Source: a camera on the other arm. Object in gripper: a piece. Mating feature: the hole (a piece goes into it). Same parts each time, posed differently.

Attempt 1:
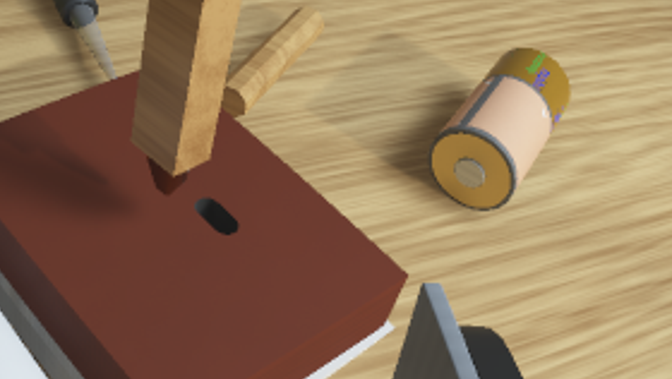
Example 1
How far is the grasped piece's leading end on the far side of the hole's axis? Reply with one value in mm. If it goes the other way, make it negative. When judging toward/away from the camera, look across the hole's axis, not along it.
-3.4
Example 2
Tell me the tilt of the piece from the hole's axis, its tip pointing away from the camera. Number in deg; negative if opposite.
-3
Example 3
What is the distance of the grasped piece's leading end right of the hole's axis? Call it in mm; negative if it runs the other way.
-12.6
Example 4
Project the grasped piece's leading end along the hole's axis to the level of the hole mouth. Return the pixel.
(159, 216)
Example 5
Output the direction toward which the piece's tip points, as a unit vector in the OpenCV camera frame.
[-0.10, 0.69, 0.72]
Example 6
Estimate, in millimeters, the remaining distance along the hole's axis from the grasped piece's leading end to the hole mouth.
8.3 mm

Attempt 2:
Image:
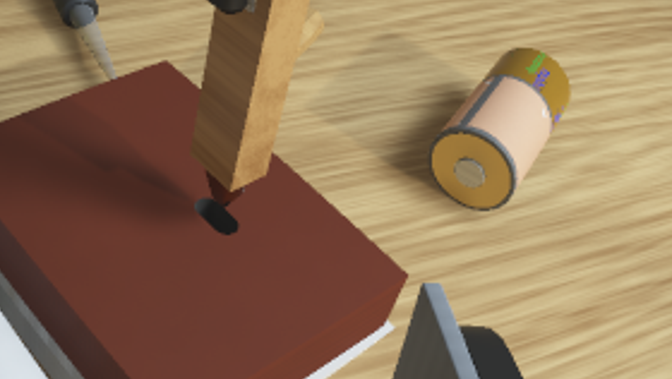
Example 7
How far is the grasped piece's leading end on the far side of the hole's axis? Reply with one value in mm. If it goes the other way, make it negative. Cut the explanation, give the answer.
0.0
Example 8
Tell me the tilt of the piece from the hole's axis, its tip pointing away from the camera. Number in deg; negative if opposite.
0
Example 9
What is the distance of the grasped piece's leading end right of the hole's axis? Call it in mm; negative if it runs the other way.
0.0
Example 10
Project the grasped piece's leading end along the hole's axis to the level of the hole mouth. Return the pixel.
(216, 215)
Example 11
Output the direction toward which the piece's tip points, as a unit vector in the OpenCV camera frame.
[-0.09, 0.65, 0.76]
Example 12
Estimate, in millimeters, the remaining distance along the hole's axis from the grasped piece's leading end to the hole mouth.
4.9 mm

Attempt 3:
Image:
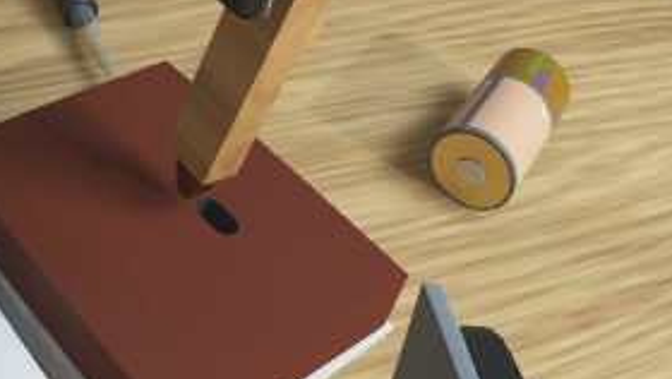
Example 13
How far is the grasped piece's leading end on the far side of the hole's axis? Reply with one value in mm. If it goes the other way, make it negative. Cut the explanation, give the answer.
2.3
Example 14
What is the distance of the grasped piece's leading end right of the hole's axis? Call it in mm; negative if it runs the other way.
-8.2
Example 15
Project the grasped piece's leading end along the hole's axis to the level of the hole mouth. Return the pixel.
(182, 202)
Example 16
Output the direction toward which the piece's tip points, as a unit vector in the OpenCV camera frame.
[-0.29, 0.62, 0.73]
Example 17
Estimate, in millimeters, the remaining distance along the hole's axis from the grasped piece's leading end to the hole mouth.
3.0 mm

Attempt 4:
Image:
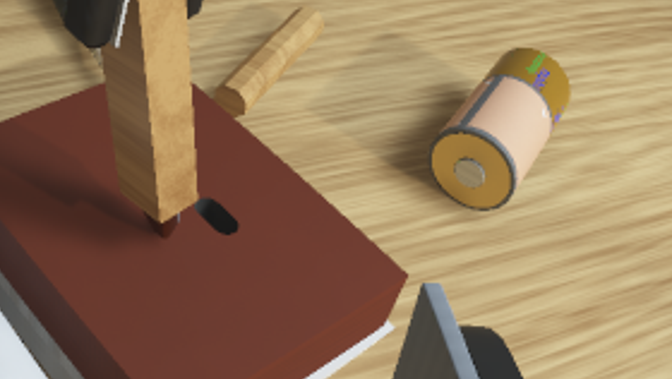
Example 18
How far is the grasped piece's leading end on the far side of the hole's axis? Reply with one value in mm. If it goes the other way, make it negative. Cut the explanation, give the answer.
-8.8
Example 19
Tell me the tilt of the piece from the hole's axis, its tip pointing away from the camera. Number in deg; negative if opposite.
0
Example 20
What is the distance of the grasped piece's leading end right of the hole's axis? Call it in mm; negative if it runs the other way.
-11.3
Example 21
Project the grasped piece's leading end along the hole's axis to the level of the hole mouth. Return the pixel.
(161, 234)
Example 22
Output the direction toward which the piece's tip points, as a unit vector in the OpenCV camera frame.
[0.09, 0.68, 0.73]
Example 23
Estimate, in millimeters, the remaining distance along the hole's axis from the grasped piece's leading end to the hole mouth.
0.5 mm

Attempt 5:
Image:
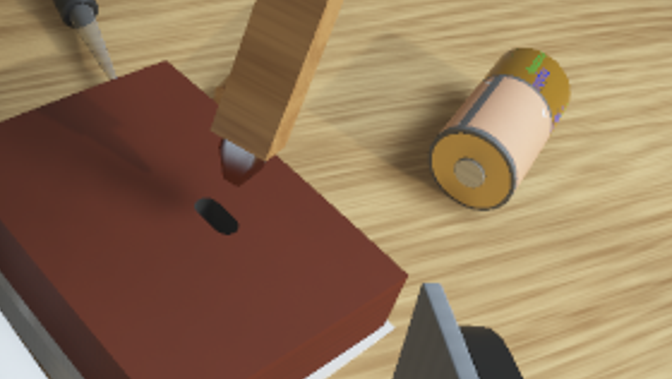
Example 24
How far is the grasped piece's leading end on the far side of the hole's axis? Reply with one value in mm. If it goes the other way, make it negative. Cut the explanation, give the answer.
-0.4
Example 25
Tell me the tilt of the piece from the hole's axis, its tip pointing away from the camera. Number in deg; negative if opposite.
-12
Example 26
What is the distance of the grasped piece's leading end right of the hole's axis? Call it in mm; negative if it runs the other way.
1.6
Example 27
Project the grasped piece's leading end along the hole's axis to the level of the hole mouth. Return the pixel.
(223, 218)
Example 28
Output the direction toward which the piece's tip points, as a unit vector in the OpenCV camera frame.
[-0.25, 0.76, 0.60]
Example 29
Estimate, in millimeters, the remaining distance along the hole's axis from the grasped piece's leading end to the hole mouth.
11.8 mm
